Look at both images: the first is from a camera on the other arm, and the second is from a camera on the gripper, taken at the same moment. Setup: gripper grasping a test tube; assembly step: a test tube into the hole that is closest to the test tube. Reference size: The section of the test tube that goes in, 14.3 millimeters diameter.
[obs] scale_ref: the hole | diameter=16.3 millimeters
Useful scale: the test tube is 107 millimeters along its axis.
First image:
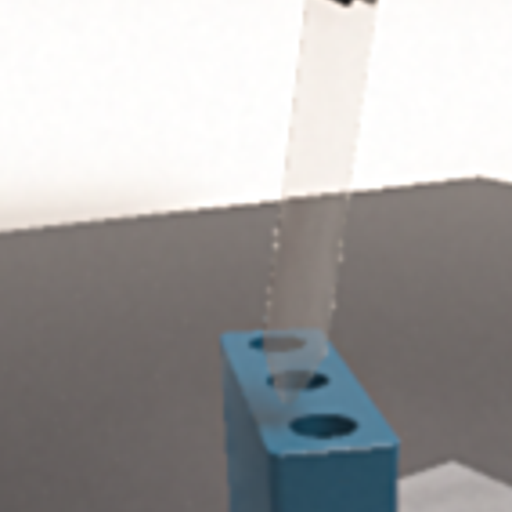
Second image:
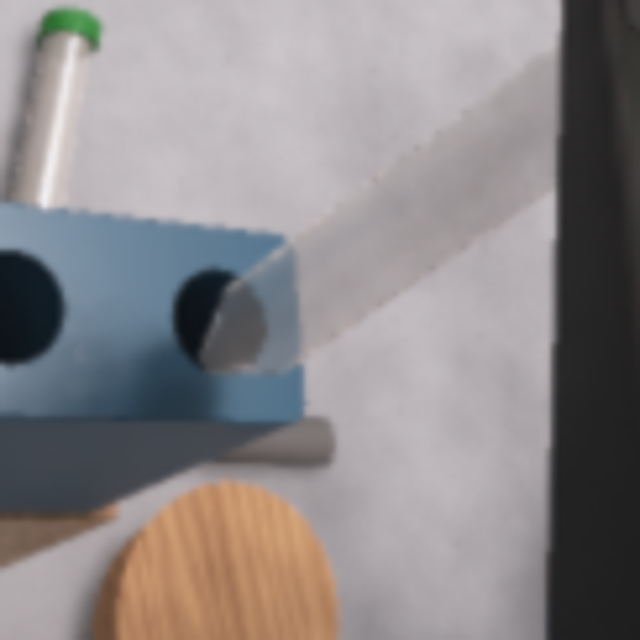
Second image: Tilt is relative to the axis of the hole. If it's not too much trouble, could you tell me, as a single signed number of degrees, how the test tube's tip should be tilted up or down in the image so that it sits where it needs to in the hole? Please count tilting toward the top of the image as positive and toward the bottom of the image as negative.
+5°

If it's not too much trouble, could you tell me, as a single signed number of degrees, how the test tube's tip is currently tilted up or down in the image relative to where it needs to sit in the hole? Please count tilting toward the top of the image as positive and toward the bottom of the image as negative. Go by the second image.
-5°

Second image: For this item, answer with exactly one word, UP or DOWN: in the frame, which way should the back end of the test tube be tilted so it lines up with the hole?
DOWN

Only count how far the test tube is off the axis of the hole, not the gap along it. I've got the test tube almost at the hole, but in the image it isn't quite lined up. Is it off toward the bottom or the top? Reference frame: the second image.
bottom

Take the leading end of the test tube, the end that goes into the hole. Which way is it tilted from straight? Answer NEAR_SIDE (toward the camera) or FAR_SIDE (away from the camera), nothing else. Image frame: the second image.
NEAR_SIDE

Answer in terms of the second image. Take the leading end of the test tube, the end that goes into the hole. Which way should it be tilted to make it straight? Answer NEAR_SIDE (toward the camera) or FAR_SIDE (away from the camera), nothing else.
FAR_SIDE

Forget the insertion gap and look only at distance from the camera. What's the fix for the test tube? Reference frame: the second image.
Move it away from the camera.

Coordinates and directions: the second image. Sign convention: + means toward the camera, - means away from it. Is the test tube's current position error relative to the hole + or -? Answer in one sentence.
The error is +.

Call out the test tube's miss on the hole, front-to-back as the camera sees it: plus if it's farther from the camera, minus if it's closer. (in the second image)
-8 mm
